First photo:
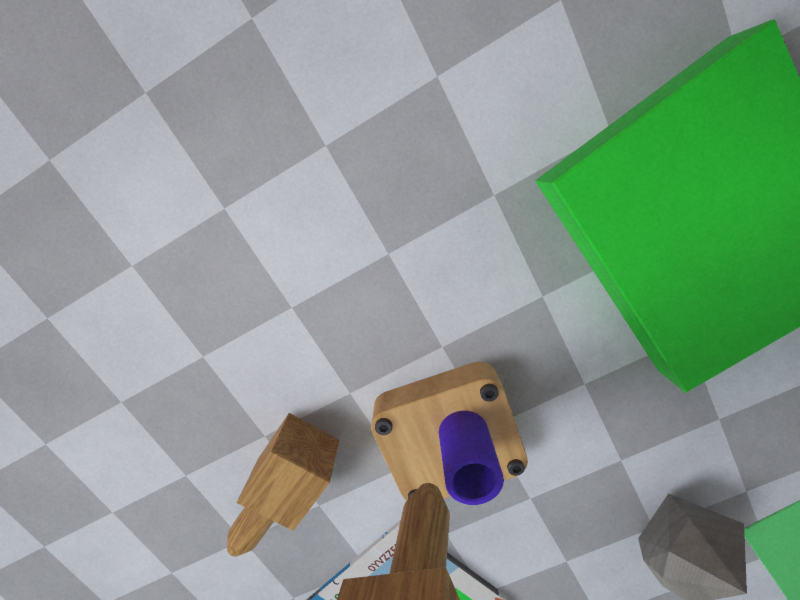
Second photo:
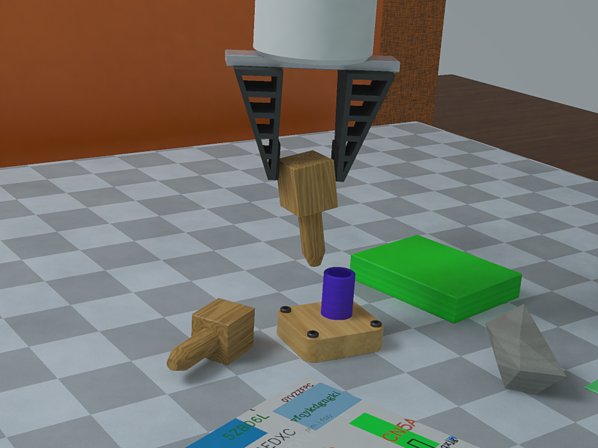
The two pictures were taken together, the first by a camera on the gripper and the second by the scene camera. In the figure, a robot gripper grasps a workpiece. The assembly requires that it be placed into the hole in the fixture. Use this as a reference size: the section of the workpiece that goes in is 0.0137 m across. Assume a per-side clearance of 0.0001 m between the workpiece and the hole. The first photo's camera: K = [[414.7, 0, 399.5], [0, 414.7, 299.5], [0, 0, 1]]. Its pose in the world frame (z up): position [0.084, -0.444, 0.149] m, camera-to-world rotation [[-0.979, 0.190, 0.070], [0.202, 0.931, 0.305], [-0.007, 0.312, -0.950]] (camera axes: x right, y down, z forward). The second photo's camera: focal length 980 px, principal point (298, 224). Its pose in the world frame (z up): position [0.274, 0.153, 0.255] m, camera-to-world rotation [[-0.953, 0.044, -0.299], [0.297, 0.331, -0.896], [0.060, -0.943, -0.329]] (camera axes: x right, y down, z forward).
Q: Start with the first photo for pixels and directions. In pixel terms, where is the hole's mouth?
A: (474, 482)
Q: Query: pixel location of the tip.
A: (429, 491)
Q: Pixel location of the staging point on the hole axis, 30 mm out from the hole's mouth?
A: (494, 570)
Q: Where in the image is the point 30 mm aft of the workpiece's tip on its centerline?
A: (415, 586)
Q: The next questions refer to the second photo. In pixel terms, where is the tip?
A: (315, 264)
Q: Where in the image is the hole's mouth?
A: (339, 272)
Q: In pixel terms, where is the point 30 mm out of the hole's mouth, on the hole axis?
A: (343, 224)
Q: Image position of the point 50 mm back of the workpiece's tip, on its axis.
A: (306, 183)
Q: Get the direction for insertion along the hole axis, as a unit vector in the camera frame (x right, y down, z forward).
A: [-0.06, 0.94, 0.33]
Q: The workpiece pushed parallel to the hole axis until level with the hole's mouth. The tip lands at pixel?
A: (314, 271)
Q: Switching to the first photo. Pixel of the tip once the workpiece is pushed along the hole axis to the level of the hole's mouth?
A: (428, 481)
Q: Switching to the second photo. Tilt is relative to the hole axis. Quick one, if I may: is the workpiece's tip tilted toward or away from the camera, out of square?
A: Away
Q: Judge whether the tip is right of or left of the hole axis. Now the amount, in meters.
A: Left, 0.015 m
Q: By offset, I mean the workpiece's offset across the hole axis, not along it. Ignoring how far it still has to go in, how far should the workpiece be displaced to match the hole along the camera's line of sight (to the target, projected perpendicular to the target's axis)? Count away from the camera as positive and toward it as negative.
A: +2 mm
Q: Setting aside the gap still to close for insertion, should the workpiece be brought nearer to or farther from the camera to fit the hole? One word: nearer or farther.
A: farther
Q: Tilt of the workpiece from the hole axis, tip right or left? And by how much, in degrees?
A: Right, 9.2°
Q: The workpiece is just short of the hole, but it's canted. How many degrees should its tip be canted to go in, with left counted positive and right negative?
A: +9.2°
